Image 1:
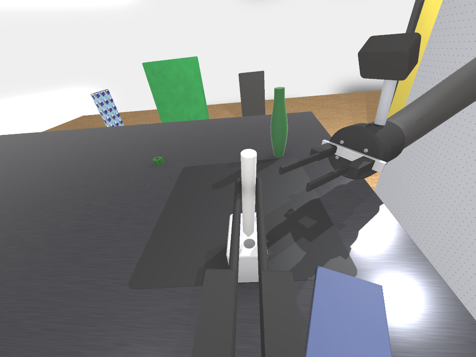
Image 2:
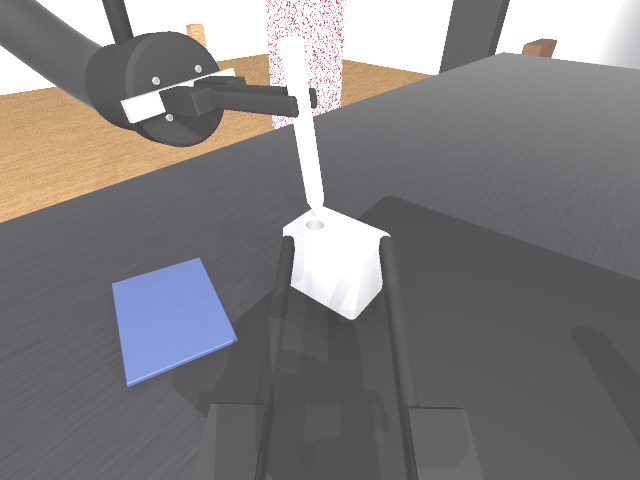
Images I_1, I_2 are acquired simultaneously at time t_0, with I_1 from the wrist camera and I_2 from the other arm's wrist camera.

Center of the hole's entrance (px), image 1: (249, 243)
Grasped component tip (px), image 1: (248, 235)
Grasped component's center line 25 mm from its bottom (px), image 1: (248, 220)
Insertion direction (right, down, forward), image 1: [0.10, 0.83, 0.55]
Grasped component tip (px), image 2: (317, 213)
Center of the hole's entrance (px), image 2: (314, 224)
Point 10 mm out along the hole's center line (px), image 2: (315, 212)
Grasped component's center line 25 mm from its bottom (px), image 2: (312, 178)
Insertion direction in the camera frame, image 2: [-0.02, 0.81, 0.59]
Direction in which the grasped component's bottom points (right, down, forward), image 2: [0.13, 0.81, 0.57]
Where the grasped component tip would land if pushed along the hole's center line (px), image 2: (317, 225)
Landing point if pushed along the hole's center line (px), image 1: (249, 241)
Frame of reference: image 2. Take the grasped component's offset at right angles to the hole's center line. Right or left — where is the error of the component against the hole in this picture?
Right
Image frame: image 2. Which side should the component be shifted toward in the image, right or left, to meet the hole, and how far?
Left, 2 mm
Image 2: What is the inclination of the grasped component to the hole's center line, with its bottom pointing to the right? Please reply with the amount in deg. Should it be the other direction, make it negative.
+8.7
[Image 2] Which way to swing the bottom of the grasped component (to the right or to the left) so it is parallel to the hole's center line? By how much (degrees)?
8.7° left
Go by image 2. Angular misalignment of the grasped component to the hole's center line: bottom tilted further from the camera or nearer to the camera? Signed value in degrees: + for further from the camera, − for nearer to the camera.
-1.2
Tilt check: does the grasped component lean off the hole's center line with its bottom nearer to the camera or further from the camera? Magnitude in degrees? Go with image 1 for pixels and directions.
8.0° further
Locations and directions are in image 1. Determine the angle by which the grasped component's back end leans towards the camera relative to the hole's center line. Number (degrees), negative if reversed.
+8.0
